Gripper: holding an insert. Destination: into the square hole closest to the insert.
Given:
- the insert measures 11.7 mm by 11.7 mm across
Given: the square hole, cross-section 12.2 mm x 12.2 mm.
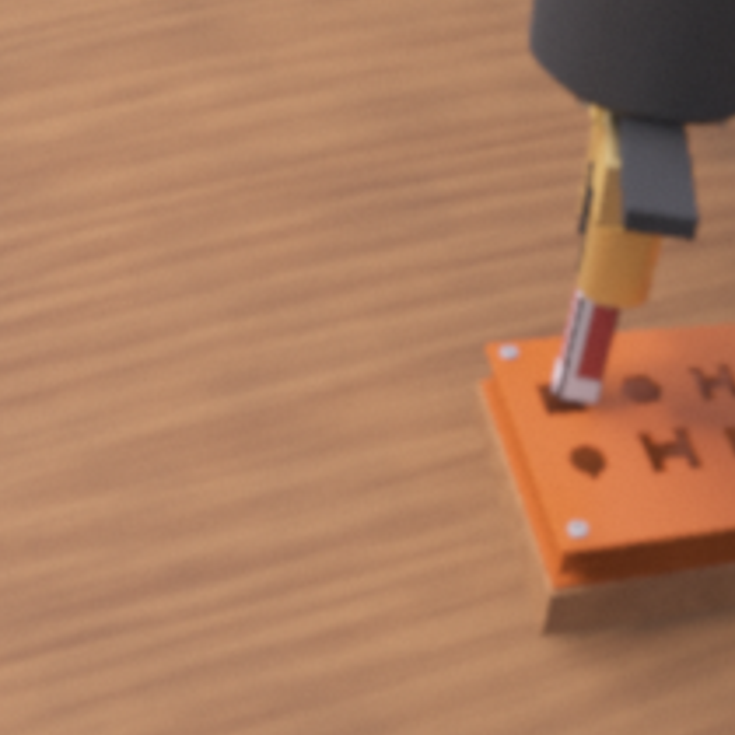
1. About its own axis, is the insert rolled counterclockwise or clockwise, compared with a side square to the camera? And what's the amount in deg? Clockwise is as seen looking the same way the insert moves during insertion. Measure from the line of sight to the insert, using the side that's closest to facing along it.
Hard to tell from this view: somewhere between 1.0° clockwise and 28.0° counterclockwise. A closer look or another angle would help.

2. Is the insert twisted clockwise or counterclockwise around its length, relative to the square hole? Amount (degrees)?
Can't tell exactly from this view: somewhere between 37.0° clockwise and 8.0° clockwise. I'd look again from closer, or from another side.

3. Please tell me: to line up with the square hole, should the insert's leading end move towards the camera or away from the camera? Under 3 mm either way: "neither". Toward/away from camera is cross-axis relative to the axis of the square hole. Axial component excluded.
neither

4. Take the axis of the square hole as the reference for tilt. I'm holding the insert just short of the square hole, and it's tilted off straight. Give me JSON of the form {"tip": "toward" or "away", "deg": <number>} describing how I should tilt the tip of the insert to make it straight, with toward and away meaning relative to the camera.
{"tip": "away", "deg": 11.4}

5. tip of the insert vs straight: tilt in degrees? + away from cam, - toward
-11.4°
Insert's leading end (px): [575, 388]
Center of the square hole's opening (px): [562, 397]
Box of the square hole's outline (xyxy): [535, 380, 589, 414]
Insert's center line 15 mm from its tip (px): [587, 342]
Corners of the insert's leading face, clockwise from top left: [555, 373], [595, 380], [597, 403], [555, 395]
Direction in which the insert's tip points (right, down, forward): [-0.13, 0.76, 0.63]
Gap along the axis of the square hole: 3.2 mm
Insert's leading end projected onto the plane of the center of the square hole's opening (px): [574, 396]
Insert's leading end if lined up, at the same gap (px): [564, 389]
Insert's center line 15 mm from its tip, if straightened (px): [584, 348]
